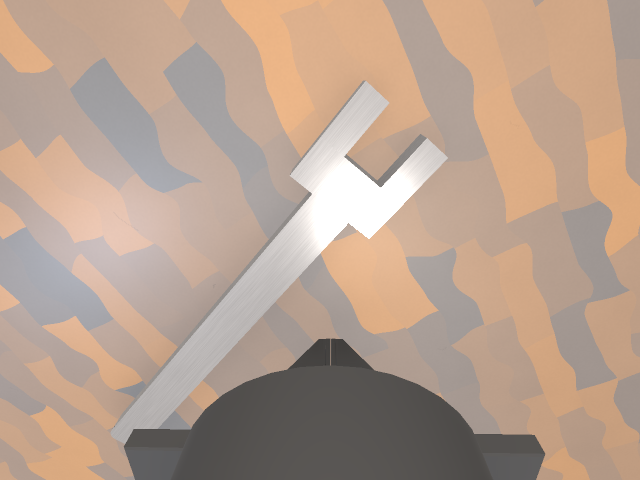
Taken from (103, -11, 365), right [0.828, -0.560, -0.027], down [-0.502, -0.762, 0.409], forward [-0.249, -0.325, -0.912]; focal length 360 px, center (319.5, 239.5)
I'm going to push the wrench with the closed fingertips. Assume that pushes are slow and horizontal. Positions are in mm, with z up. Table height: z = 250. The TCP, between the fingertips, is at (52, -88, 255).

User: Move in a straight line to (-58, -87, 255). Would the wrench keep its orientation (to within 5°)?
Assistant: Yes
